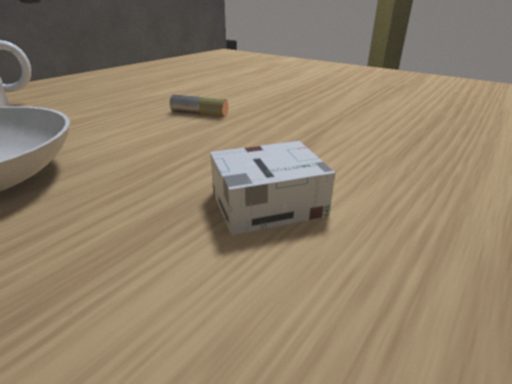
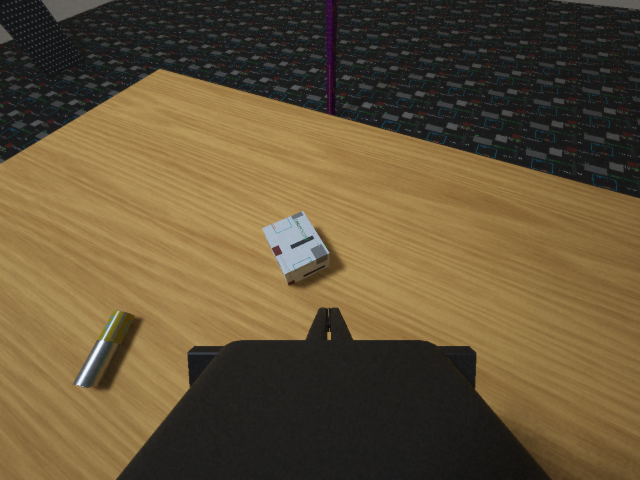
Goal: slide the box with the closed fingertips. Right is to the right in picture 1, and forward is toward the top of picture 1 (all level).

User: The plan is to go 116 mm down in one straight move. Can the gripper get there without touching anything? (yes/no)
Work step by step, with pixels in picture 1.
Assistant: Path of the gripper's tip: [33, 0] to [92, 204]
Height above the table: 127 mm to 11 mm
Nothing is in the way.
Answer: yes
